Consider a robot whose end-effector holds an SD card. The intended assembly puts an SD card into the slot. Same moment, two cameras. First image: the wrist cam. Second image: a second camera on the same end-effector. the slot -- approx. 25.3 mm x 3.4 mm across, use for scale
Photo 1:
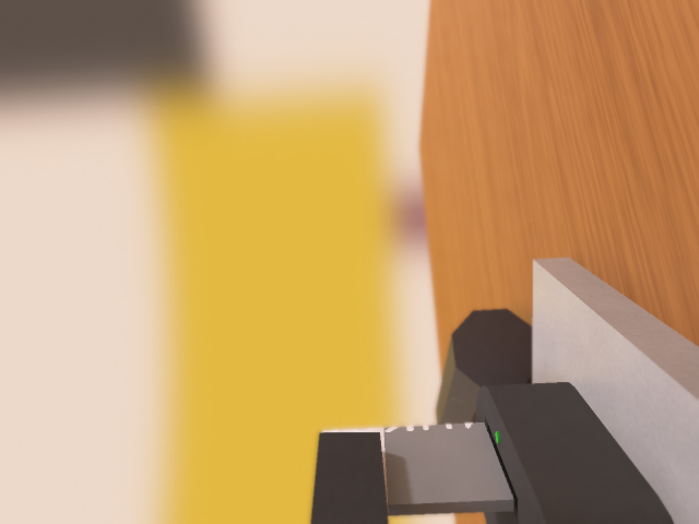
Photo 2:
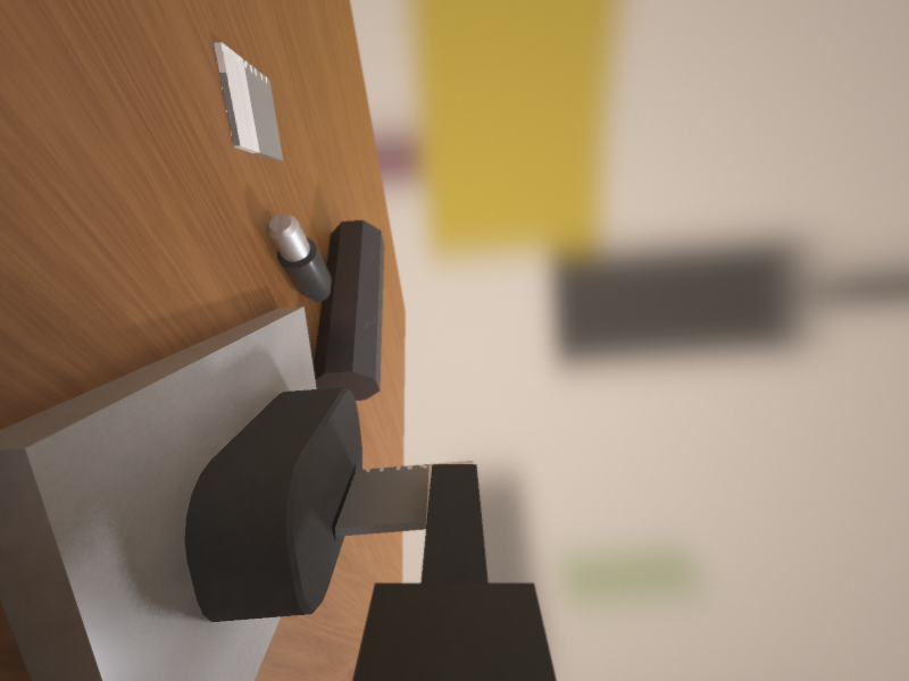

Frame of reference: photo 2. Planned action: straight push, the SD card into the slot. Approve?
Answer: Yes. It's lined up and straight, so guide it straight in.
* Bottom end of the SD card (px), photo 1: [498, 461]
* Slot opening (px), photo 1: [499, 462]
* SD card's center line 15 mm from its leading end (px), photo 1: [413, 465]
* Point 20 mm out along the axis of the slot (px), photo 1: [386, 467]
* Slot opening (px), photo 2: [346, 498]
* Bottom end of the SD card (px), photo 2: [346, 499]
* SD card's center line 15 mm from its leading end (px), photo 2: [408, 494]
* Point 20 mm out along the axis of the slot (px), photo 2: [427, 491]
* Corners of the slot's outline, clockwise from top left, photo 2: [355, 464], [356, 476], [334, 539], [332, 525]
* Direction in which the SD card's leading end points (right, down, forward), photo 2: [-1.00, 0.08, -0.01]
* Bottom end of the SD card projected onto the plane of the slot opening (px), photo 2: [346, 499]
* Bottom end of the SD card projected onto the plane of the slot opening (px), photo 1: [499, 461]
